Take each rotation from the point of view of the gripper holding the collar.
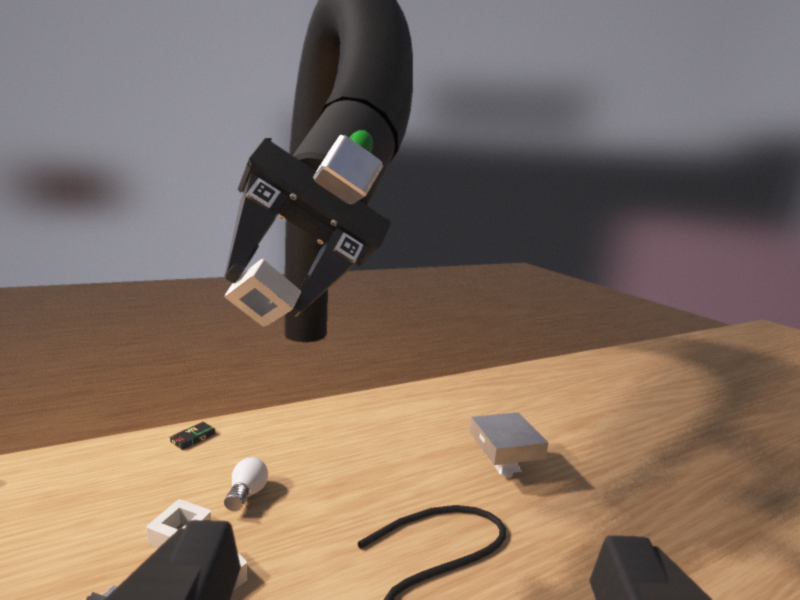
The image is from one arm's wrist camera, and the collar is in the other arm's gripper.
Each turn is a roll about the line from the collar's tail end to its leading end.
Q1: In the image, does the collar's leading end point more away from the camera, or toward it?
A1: Toward
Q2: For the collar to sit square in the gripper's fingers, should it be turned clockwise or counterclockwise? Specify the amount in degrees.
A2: 15 degrees clockwise
